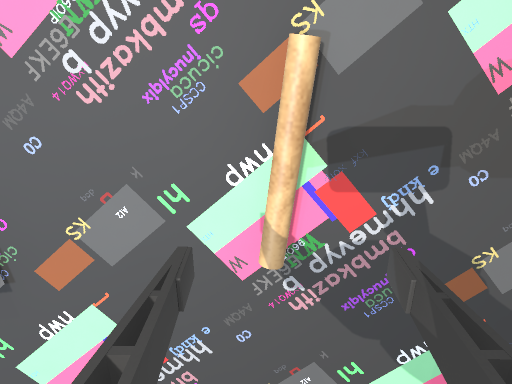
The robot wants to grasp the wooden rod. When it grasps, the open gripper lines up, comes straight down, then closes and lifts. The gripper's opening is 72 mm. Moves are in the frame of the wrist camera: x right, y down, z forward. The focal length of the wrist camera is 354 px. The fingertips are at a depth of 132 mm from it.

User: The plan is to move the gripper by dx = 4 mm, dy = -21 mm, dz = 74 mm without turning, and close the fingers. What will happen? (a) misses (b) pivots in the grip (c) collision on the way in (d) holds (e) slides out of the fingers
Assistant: a
